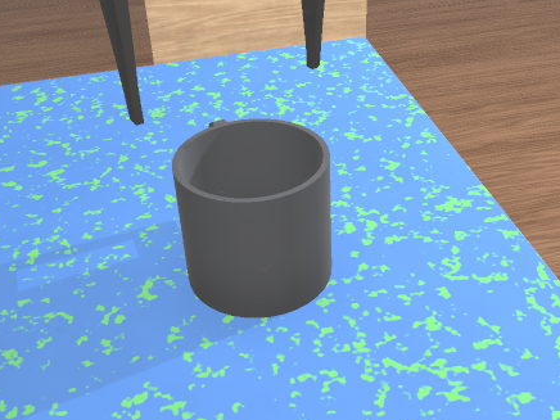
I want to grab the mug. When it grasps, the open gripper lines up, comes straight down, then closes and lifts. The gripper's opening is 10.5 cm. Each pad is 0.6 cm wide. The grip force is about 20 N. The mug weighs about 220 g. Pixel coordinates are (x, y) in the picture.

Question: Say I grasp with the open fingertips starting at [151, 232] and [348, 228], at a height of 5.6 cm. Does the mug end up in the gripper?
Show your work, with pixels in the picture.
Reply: Way in: clear.
The fingers overlap it by 2.4 cm from their tips.
They meet a corner or a slope.
That's too steep for friction to hold.
Answer: No
